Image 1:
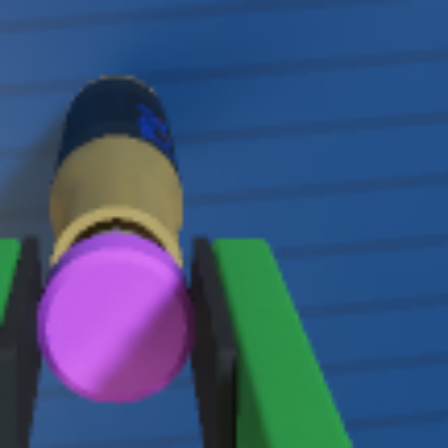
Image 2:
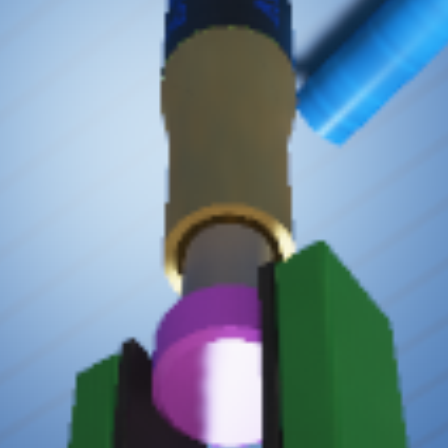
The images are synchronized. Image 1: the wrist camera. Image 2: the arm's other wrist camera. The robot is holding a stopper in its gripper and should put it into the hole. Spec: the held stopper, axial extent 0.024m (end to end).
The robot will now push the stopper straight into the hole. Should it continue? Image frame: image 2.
Yes. It's lined up and straight, so slide it straight in.
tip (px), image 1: (116, 272)
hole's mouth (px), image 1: (116, 271)
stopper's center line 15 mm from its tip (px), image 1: (116, 305)
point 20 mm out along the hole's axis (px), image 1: (116, 317)
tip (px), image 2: (229, 259)
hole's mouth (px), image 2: (228, 259)
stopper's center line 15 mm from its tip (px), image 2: (229, 338)
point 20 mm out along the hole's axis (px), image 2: (228, 366)
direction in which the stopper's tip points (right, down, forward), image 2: [0.00, -0.31, 0.95]
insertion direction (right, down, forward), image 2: [0.00, -0.31, 0.95]
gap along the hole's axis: 0.2 mm
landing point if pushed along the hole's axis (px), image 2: (229, 259)
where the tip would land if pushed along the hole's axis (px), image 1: (116, 271)
